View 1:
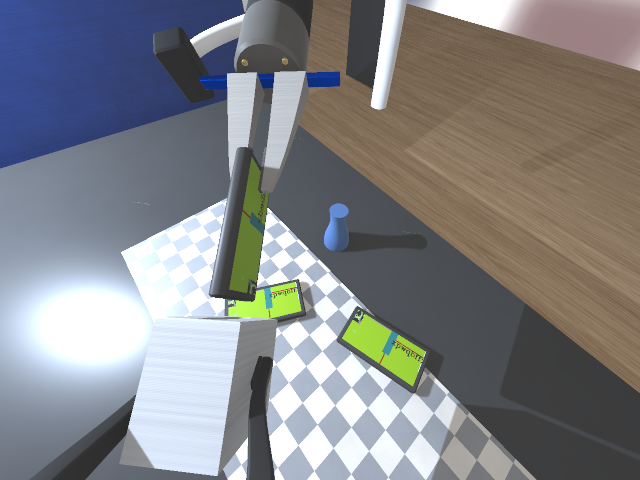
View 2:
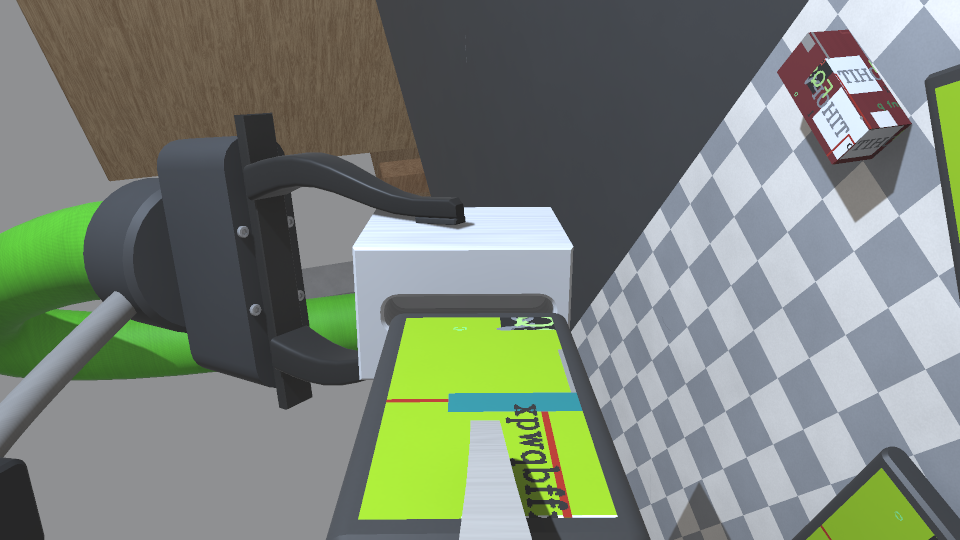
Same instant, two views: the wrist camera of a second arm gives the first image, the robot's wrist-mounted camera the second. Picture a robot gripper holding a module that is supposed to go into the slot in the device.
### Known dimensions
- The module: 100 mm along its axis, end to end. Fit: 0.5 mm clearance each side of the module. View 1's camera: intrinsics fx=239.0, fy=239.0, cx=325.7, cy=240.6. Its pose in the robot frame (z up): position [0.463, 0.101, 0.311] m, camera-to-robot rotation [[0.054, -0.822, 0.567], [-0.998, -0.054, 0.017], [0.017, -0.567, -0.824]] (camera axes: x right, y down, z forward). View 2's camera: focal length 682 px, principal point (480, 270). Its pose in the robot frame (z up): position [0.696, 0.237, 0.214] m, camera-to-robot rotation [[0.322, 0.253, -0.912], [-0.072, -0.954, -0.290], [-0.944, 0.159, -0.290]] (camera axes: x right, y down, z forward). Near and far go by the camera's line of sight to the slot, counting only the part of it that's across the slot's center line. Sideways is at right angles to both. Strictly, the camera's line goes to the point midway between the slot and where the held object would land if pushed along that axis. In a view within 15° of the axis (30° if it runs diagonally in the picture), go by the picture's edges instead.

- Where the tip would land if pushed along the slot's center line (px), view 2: (478, 314)
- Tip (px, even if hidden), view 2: (478, 328)
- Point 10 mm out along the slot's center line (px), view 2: (469, 326)
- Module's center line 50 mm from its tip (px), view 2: (482, 411)
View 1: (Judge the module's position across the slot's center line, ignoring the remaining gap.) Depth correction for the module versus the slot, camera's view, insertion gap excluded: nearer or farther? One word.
nearer
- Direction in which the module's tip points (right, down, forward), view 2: [-0.02, -0.29, 0.96]
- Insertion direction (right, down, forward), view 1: [-0.06, 0.96, -0.29]
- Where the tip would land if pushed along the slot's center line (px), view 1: (231, 317)
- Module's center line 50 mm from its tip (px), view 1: (246, 228)
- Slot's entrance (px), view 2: (469, 314)
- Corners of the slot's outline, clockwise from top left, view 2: (383, 297), (554, 296), (553, 331), (384, 332)
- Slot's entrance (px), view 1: (229, 318)
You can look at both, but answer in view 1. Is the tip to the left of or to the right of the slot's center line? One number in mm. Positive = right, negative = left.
+1
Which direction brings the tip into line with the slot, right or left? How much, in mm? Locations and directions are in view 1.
Left, 1 mm
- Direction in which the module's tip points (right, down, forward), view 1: [-0.06, 0.96, -0.29]
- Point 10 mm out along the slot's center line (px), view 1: (232, 301)
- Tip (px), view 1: (234, 299)
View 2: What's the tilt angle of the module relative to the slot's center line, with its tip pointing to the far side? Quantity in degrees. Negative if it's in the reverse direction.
0
